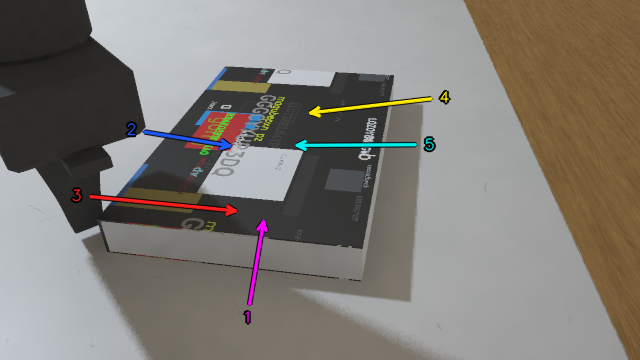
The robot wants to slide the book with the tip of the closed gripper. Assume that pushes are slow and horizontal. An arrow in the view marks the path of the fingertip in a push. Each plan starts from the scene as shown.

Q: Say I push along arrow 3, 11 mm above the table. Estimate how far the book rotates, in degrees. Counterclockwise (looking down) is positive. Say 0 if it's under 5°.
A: 27

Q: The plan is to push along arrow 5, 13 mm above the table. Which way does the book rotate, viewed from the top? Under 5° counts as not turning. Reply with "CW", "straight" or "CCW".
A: straight

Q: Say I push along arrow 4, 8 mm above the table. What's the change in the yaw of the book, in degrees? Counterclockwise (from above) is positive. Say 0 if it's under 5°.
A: 26
